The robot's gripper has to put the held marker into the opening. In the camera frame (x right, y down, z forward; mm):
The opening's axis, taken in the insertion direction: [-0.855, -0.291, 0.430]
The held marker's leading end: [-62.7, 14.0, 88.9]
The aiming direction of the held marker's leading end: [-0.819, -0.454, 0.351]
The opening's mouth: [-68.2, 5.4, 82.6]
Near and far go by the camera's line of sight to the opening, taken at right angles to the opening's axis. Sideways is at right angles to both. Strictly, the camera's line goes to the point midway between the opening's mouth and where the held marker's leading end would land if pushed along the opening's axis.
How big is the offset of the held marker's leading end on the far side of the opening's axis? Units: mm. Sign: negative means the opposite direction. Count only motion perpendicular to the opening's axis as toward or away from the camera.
11.1

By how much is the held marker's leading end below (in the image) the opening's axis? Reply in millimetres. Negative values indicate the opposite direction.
0.9

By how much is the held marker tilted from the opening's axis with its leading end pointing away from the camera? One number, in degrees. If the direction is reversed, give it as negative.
-9

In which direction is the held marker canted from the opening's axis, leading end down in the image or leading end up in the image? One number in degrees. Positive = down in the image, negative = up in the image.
-6
